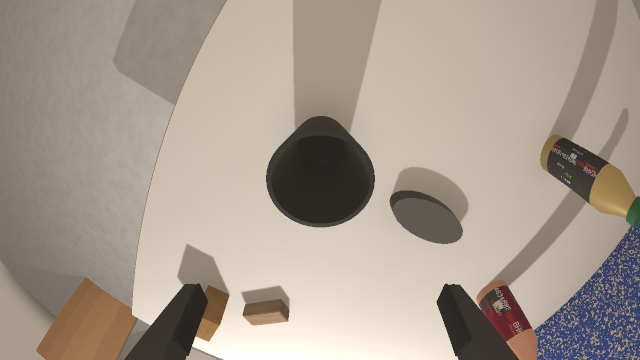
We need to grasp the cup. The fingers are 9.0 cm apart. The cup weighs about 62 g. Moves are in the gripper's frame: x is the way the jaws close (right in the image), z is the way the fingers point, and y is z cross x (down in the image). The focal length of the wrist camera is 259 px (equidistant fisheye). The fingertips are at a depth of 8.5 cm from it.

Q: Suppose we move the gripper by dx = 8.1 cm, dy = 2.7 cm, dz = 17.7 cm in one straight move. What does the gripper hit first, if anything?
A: The cup

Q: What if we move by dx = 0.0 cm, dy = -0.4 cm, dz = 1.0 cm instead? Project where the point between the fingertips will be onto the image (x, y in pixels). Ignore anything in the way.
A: [322, 273]

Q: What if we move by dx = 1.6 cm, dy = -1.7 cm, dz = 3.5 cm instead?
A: [358, 207]
